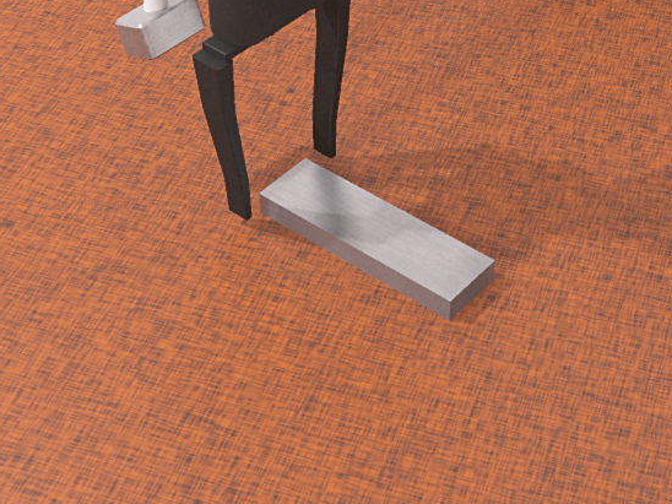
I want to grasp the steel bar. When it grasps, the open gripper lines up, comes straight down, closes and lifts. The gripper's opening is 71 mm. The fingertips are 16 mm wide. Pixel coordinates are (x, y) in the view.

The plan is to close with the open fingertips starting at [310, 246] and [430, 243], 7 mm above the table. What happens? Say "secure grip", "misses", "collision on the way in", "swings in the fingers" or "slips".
collision on the way in
